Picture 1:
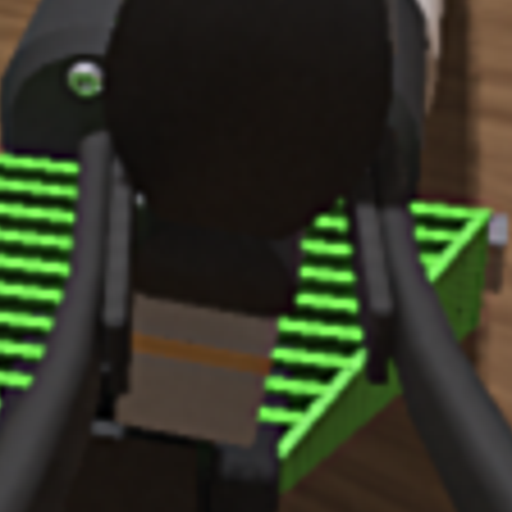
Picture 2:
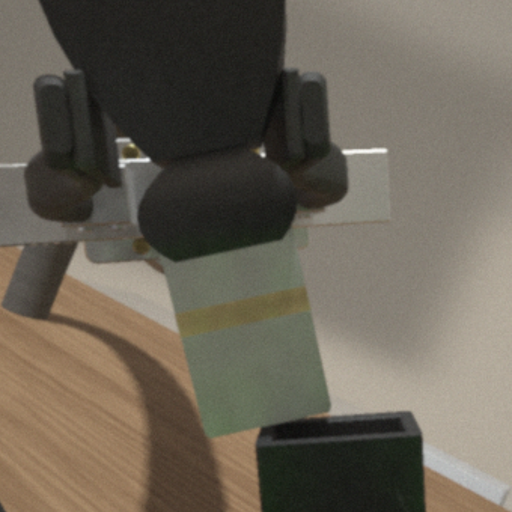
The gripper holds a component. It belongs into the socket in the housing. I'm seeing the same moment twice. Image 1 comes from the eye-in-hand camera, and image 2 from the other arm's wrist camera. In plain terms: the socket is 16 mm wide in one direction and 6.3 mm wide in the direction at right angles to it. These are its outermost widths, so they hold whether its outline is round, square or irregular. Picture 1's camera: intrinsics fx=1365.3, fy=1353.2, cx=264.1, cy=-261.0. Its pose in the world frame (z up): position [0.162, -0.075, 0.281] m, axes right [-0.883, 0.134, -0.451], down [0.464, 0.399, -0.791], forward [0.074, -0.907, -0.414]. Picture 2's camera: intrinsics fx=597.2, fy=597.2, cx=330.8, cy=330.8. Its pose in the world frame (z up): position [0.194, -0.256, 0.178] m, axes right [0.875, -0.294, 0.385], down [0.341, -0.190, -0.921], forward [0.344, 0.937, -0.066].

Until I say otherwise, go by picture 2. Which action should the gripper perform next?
Tilt the component's rear end 8 deg right, pivoting on its leading end. Roll it 3 deg clockwise, as seen from its rear end. Shift the component 8 mm right and 2 mm closer to the camera. Then push it straight in.
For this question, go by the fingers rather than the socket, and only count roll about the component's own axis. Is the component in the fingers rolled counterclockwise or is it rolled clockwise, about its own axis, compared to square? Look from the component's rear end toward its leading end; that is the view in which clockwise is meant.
Clockwise
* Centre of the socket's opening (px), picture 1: (119, 396)
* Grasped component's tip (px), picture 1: (187, 412)
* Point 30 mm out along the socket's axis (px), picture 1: (106, 209)
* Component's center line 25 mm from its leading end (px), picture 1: (214, 262)
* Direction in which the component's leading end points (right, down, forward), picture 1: [-0.14, 0.87, 0.48]
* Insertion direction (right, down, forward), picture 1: [0.00, 0.89, 0.46]
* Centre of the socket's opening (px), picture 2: (337, 427)
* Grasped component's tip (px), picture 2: (270, 418)
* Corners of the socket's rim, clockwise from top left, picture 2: (275, 424), (399, 415), (405, 431), (270, 440)
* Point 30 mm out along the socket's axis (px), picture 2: (320, 178)
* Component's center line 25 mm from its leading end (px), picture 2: (224, 221)
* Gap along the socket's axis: 1 mm
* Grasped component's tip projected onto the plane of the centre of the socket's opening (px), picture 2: (271, 427)
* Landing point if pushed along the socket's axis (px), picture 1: (187, 419)
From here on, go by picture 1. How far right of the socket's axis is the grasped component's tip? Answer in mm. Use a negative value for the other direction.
8
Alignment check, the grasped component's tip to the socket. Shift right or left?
Left
